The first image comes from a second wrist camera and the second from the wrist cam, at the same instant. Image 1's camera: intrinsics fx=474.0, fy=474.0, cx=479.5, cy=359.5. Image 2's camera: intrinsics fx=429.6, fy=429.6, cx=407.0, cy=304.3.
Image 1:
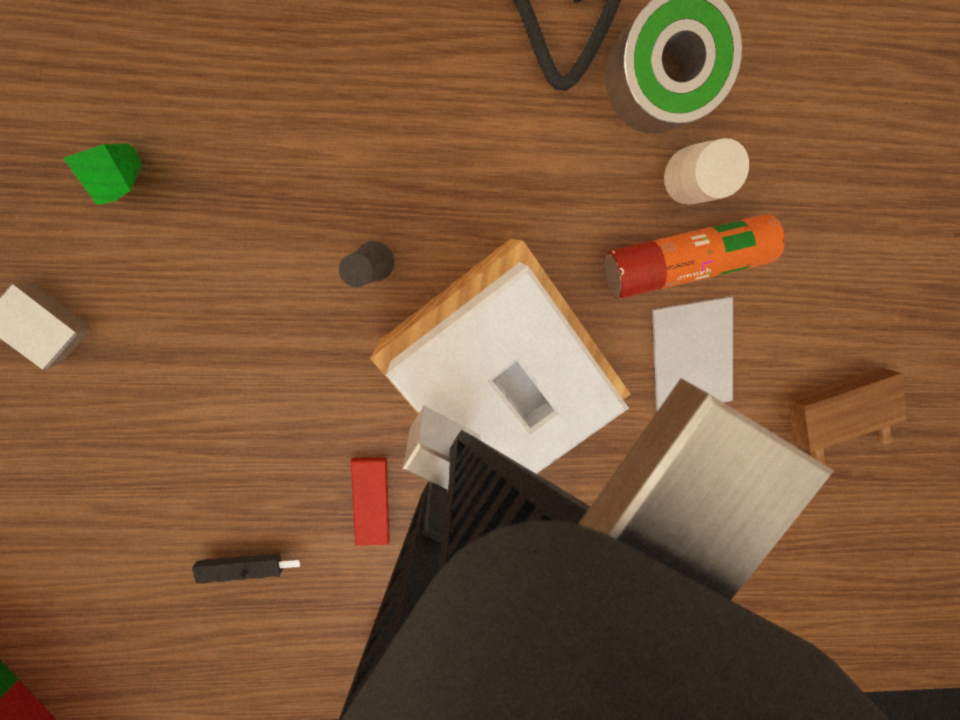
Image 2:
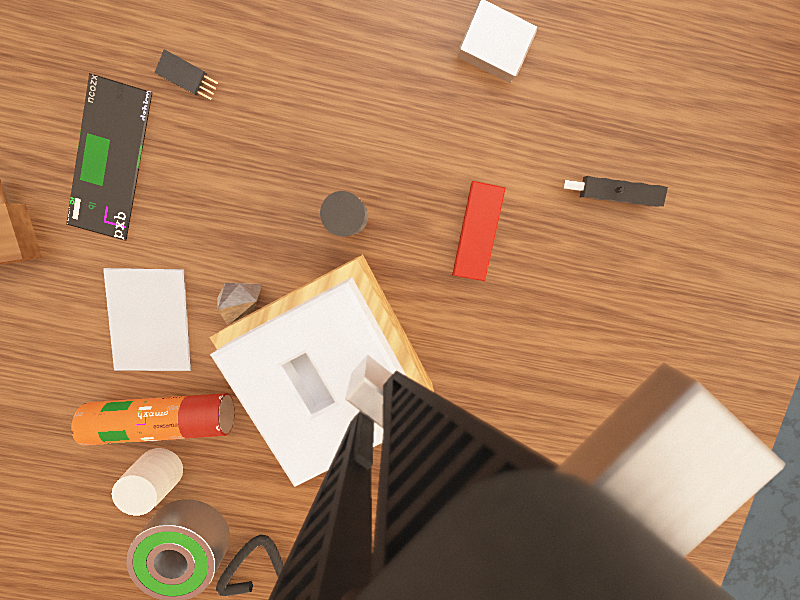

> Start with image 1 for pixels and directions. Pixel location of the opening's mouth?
(524, 396)

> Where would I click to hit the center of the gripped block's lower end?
(445, 430)

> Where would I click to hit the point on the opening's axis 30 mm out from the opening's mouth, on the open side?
(541, 431)

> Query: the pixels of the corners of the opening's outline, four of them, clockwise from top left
(492, 381), (517, 362), (555, 412), (531, 429)

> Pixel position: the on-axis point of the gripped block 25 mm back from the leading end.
(444, 467)

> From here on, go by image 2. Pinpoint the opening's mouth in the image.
(308, 385)

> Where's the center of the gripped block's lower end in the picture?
(381, 380)

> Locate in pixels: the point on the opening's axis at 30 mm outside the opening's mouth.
(290, 418)

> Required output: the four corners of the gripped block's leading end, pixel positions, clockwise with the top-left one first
(367, 356), (408, 389), (395, 404), (354, 371)

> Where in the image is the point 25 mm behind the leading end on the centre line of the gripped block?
(381, 405)

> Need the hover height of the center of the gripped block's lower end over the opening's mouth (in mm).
6.9 mm

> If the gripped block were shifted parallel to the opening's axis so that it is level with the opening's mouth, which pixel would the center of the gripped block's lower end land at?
(382, 374)

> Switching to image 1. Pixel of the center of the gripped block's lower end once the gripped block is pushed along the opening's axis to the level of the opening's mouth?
(445, 422)

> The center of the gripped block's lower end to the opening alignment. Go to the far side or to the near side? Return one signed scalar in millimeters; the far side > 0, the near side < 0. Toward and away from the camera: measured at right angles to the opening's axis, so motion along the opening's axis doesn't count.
-2.2

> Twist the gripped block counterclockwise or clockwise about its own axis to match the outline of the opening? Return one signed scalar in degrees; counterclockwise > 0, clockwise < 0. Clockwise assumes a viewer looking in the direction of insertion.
-22

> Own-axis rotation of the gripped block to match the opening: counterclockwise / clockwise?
clockwise

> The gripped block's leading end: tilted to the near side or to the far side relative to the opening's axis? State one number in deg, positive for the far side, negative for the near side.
-1

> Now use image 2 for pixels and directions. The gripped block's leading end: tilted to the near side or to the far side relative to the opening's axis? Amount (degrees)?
far side, 2°
